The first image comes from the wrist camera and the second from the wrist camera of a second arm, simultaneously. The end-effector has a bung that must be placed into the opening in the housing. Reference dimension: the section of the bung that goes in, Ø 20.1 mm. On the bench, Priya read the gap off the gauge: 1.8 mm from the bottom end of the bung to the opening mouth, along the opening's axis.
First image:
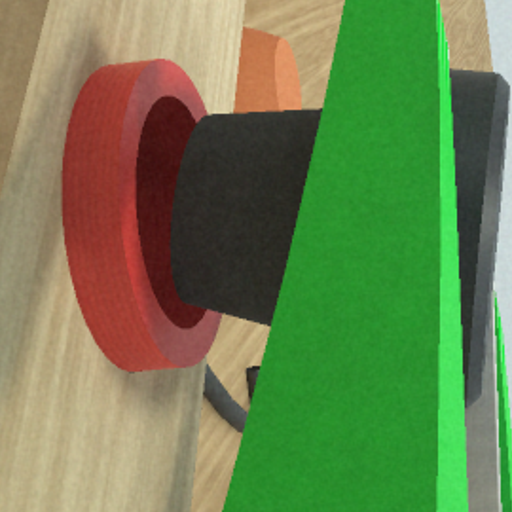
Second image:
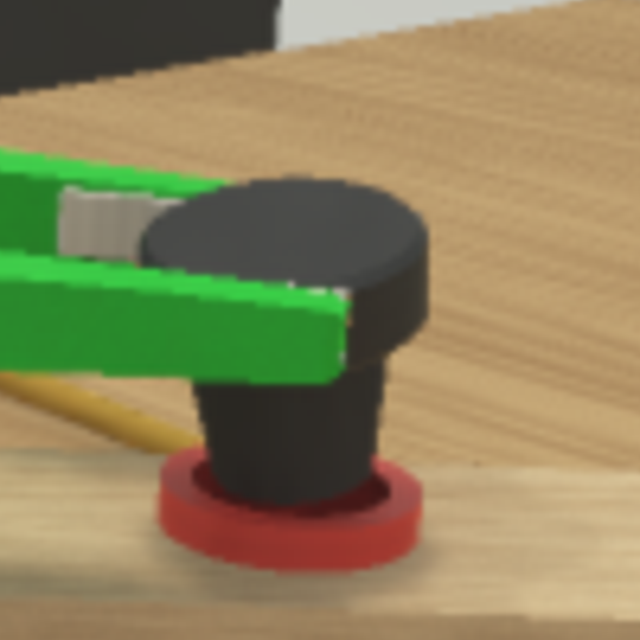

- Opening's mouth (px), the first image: (181, 211)
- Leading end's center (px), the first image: (200, 208)
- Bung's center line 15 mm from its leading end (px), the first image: (370, 226)
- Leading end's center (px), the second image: (292, 464)
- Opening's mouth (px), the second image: (291, 481)
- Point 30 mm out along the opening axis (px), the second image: (316, 192)
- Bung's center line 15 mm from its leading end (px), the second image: (286, 330)
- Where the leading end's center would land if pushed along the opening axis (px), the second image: (291, 481)
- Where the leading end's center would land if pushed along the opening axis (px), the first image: (180, 210)

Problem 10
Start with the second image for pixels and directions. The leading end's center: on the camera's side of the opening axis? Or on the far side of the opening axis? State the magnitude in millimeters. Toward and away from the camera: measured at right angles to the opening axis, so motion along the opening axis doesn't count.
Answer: 0.1 mm to the far side

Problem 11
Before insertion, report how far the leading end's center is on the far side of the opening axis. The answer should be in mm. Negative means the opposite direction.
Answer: +0.1

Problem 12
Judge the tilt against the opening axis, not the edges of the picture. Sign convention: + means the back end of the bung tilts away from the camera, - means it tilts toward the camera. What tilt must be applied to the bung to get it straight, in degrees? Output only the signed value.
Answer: +10

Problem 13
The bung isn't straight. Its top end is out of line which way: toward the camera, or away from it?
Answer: toward

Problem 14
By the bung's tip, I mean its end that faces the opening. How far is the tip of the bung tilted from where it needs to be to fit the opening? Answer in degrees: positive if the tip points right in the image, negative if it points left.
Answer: +7°

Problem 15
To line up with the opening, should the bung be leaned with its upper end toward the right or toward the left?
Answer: Its upper end should be leaned toward the right.

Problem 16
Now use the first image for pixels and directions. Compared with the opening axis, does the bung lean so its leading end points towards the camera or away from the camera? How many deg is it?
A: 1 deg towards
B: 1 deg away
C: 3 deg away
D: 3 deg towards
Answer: D
